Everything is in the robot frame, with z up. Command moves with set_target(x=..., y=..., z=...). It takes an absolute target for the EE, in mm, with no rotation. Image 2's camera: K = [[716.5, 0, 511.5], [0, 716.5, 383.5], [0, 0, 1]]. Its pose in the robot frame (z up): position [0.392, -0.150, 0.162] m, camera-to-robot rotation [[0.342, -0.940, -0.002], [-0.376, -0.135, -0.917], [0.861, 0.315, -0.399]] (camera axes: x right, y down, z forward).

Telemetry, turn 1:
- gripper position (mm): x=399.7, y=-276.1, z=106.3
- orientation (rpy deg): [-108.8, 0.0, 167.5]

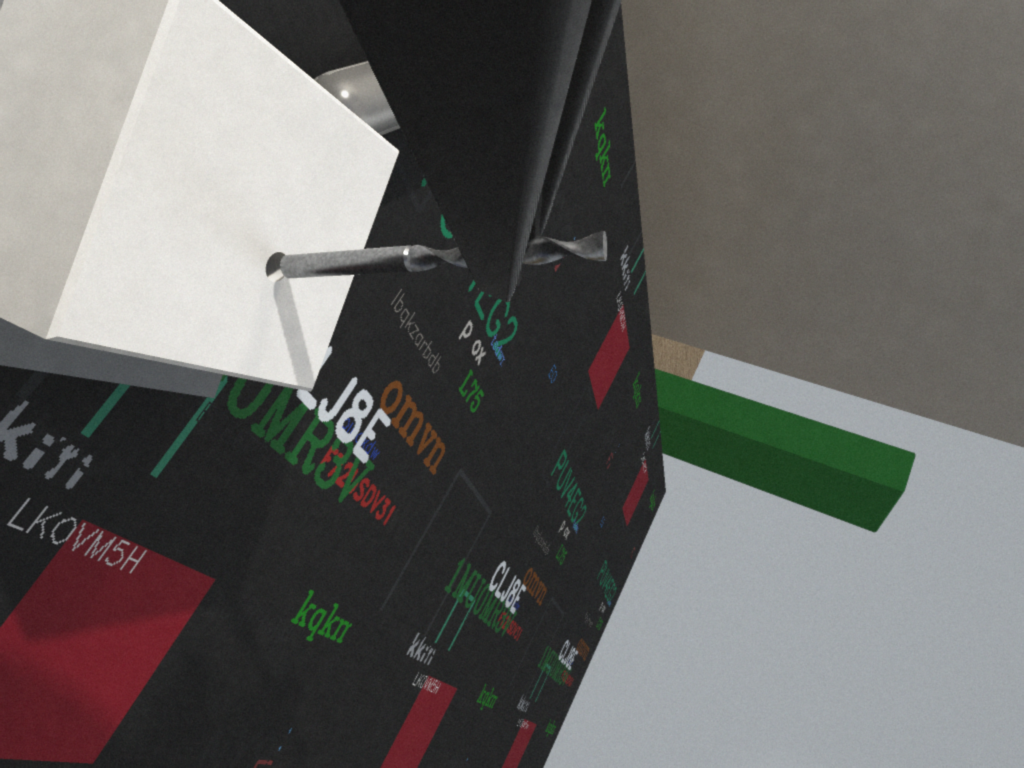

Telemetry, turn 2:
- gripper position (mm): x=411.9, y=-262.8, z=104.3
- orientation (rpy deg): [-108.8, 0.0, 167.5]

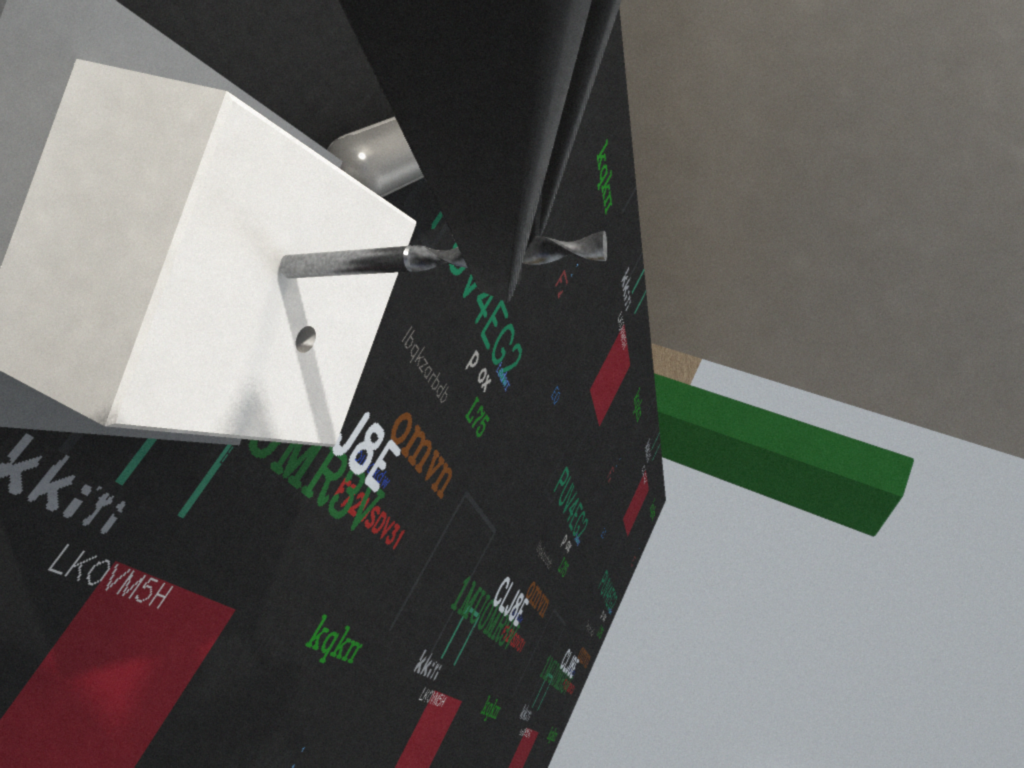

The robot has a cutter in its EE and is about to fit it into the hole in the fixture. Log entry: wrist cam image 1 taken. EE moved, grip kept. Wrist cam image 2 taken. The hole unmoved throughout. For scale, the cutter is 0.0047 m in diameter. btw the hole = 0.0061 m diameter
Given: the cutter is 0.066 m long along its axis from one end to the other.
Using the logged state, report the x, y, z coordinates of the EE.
x=411.9, y=-262.8, z=104.3
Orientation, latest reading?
[-108.8, 0.0, 167.5]
